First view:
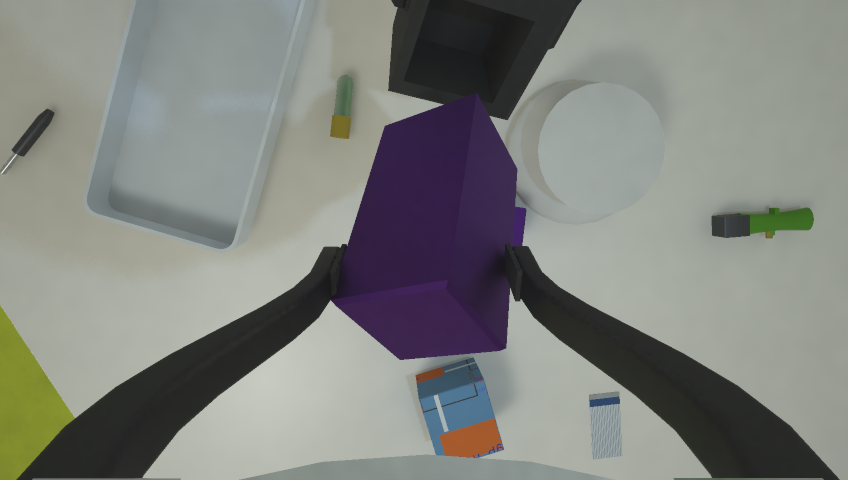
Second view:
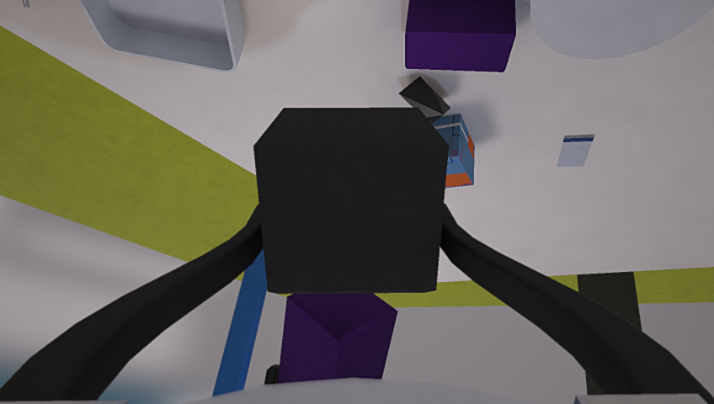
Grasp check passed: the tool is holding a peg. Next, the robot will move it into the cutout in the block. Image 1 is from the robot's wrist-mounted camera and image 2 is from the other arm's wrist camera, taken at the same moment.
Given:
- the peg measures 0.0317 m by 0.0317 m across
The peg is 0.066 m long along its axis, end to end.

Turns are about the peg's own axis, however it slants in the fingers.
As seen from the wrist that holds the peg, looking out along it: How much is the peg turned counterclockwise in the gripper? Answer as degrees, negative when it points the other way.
29.0
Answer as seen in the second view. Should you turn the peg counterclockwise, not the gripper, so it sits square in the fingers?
yes
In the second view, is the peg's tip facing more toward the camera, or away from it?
toward
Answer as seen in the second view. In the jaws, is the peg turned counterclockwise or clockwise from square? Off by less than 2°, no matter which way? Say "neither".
clockwise
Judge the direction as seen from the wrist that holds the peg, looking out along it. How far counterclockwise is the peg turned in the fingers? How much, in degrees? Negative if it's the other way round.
29.0
